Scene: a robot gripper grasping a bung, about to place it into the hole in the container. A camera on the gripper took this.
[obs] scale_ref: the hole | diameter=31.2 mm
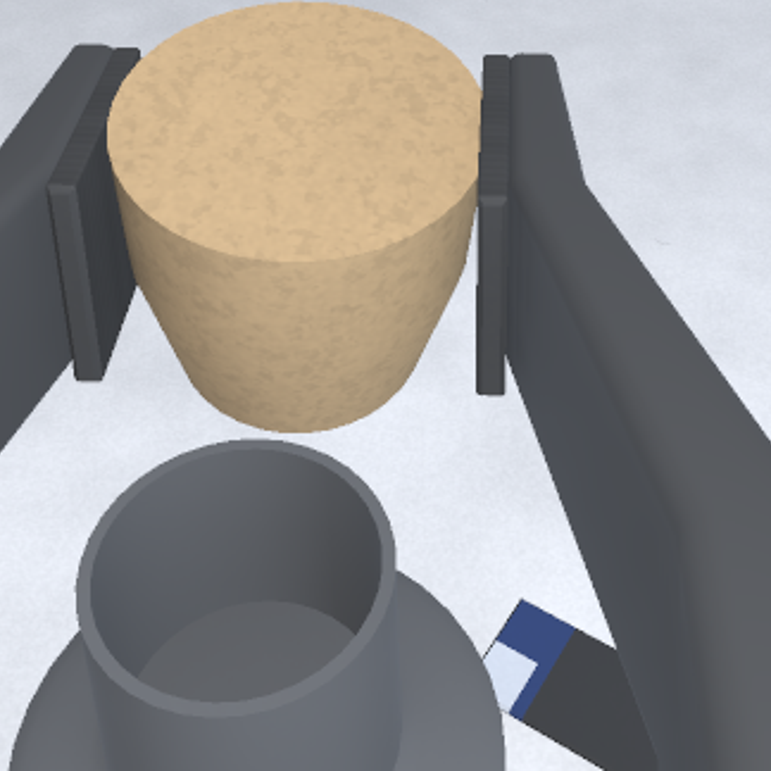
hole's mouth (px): [237, 564]
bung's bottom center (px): [301, 328]
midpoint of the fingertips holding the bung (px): [315, 141]
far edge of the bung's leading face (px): [290, 238]
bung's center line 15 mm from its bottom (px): [300, 217]
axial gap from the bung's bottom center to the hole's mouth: 34.6 mm
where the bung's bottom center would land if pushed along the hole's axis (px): [318, 571]

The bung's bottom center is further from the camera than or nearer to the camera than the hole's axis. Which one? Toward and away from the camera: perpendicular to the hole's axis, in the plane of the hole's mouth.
nearer

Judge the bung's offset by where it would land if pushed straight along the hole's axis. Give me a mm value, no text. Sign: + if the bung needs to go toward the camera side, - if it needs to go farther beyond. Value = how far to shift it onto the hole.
-2.3

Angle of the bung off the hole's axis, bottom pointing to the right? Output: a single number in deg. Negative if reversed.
-2

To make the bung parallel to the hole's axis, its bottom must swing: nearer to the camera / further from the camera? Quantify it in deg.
7 degrees nearer

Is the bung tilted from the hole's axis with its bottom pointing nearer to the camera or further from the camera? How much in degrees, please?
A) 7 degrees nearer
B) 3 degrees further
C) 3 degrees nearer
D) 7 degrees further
D
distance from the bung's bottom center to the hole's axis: 8.8 mm
